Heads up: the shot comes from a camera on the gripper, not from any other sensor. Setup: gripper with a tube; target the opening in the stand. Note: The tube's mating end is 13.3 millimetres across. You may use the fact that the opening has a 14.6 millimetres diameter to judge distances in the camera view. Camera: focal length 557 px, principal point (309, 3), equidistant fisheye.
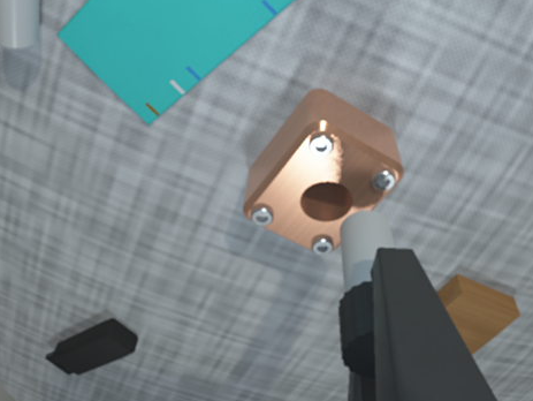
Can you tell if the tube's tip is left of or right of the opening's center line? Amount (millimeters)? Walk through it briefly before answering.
Tip at (364, 227), opening at (326, 202)
Gap along the axis ≈ 9.2 mm
Pushed straight in, it lands at (361, 206)
Its miss has a component of 34.7 px right
Scale that way ≈ 3.63 px/mm
Offset = 34.7 / 3.63 = 9.6 mm
Final answer: right, 9.6 mm
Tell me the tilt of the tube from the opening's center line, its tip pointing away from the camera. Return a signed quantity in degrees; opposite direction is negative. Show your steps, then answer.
Tip at (364, 227)
10 mm back along its center line: (367, 251)
If it were straight, that would be at (367, 253)
The difference has a component of 1.5 px closer to the camera
At about 2.81 px/mm, that's 1.5 / 2.81 = 0.5 mm
Its back end leans asin(0.5 / 10) = 3° that way, so its tip points farther from the camera
Final answer: 3
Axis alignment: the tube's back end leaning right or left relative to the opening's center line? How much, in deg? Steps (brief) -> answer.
Tip at (364, 227)
10 mm back along its center line: (367, 251)
If it were straight, that would be at (367, 253)
The difference has a component of 0.5 px right
At about 4.02 px/mm, that's 0.5 / 4.02 = 0.1 mm
Its back end leans asin(0.1 / 10) = 1° that way, so its tip points left
Final answer: right, 1°
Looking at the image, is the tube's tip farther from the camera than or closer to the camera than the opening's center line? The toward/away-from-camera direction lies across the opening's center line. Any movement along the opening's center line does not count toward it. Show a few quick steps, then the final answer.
Tip at (364, 227), opening at (326, 202)
Gap along the axis ≈ 9.2 mm
Pushed straight in, it lands at (361, 206)
Its miss has a component of 7.4 px farther from the camera
Scale that way ≈ 2.77 px/mm
Offset = 7.4 / 2.77 = 2.7 mm
Final answer: farther
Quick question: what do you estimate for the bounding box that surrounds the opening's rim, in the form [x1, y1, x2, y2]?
[300, 181, 352, 221]
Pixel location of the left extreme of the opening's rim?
(300, 204)
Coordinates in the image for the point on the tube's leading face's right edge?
(386, 225)
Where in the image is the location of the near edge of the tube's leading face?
(363, 210)
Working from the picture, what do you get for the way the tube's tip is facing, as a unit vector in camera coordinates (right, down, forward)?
[-0.01, -0.26, 0.97]
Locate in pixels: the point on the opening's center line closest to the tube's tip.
(327, 223)
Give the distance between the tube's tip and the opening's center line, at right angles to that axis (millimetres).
9.9 mm
